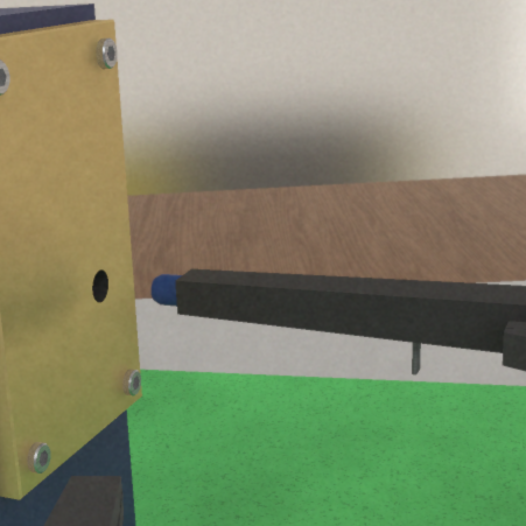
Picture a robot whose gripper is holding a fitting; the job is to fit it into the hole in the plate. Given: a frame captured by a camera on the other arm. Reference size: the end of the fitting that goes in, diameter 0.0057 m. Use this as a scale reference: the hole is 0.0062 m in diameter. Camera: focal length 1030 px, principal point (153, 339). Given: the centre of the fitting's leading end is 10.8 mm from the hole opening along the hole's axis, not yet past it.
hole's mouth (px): (100, 286)
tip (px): (156, 288)
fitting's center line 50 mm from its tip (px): (434, 312)
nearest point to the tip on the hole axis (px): (152, 290)
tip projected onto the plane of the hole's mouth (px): (104, 284)
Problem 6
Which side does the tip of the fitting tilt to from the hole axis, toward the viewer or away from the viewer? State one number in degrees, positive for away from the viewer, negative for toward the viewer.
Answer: 0.0
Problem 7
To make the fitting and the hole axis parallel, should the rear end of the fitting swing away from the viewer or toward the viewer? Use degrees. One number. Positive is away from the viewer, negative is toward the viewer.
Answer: 0.0
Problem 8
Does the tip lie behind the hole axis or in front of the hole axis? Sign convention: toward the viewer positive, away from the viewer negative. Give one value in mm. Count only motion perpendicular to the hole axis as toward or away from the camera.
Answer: -1.4
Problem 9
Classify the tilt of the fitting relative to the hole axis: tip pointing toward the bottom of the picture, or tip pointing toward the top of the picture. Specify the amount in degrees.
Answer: 0.0°
